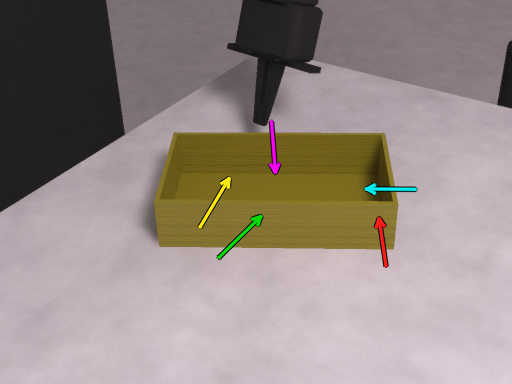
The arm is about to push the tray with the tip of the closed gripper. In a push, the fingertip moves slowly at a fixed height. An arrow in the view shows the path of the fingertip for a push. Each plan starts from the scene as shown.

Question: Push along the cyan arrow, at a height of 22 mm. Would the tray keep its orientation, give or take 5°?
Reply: Yes.

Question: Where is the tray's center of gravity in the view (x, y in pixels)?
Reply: (277, 194)

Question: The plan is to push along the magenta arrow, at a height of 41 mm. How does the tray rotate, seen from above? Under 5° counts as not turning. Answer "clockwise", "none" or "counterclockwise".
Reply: none
